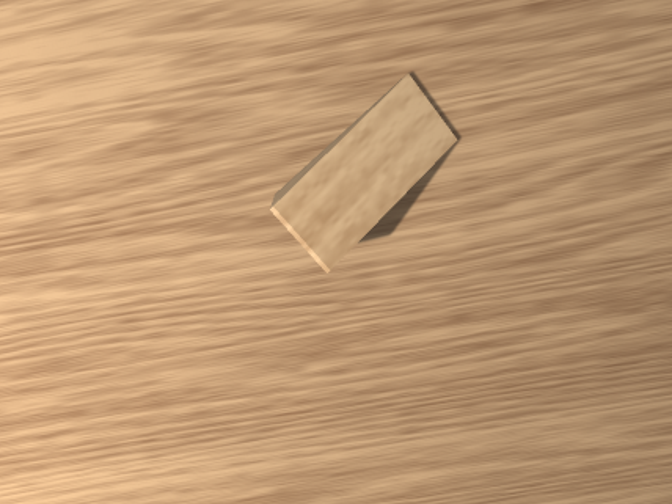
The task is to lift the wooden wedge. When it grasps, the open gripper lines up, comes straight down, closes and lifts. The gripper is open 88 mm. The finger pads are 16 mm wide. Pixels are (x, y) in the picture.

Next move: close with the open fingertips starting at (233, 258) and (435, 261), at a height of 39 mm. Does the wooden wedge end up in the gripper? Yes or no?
No
